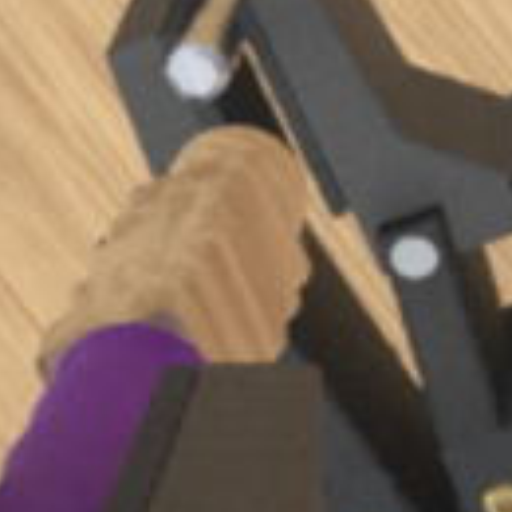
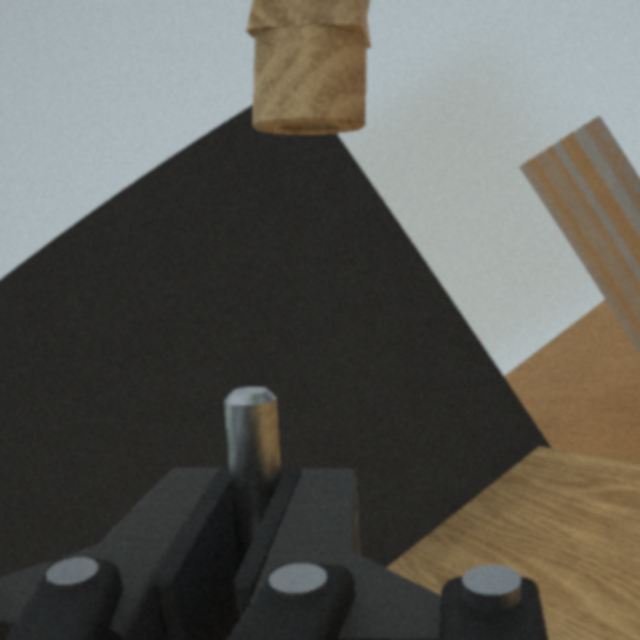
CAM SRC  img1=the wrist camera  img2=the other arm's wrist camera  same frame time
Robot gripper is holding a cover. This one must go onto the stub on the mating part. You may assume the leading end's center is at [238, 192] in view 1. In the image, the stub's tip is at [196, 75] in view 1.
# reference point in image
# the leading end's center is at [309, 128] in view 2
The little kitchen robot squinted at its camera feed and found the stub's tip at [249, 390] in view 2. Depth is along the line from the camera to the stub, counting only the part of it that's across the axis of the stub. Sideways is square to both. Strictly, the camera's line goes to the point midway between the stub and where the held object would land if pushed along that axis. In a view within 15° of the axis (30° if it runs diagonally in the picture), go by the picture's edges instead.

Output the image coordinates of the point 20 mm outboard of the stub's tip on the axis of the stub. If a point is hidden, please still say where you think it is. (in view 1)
[151, 156]

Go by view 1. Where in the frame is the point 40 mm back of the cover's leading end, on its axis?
[127, 428]

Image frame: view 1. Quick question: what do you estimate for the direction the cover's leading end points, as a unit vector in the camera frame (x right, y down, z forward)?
[0.06, -0.40, 0.91]

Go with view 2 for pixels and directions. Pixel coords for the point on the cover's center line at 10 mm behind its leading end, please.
[311, 29]

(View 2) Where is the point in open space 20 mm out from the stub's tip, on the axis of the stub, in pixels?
[242, 199]

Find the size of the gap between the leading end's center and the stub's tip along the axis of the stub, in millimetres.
26.7 mm

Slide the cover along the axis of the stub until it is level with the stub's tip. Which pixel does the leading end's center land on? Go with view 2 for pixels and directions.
[315, 397]

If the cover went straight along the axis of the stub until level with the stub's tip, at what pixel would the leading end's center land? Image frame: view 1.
[287, 79]

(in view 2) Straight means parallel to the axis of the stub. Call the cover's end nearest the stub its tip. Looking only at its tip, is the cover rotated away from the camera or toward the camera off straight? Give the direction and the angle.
Toward the camera, 2°

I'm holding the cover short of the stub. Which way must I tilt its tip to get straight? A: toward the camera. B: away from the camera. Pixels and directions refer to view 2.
B

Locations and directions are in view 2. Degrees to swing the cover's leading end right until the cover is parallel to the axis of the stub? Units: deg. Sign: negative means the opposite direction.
1

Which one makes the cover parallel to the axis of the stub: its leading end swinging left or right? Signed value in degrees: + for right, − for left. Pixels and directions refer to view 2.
1

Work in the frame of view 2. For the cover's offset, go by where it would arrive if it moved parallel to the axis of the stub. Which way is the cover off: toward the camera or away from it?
Toward the camera, 4.8 mm.
